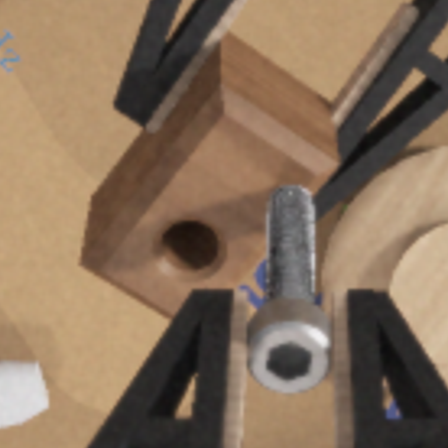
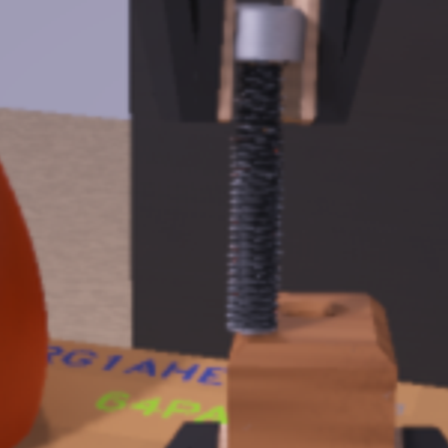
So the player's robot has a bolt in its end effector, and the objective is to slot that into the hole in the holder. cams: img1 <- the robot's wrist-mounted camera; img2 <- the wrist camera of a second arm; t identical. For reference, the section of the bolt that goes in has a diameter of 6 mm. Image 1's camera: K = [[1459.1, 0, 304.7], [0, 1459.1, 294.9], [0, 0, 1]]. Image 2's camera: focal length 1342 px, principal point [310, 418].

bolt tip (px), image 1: [290, 204]
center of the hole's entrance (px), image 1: [189, 250]
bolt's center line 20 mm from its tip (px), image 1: [289, 286]
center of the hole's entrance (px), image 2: [309, 308]
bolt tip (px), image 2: [252, 329]
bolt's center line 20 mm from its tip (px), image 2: [258, 151]
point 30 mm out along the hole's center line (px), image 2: [314, 56]
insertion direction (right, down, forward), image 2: [-0.02, 0.96, 0.29]
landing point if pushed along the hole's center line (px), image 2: [252, 332]
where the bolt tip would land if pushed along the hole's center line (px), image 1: [290, 203]
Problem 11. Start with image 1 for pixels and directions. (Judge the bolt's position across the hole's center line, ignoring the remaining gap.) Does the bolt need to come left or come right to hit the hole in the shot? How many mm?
Left, 13.0 mm
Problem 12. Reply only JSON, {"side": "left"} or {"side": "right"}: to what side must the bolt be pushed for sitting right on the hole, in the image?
{"side": "left"}
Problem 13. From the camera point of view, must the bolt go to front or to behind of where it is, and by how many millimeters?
To behind, 6.6 mm
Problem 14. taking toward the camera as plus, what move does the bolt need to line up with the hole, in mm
-6.6 mm
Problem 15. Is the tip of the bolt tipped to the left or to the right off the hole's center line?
right
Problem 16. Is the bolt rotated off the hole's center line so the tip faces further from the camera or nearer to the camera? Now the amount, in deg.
0.8° nearer
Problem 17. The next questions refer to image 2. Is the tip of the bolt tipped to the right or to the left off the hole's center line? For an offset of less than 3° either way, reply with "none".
none
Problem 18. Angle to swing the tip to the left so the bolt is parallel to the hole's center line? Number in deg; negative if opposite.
-1.4
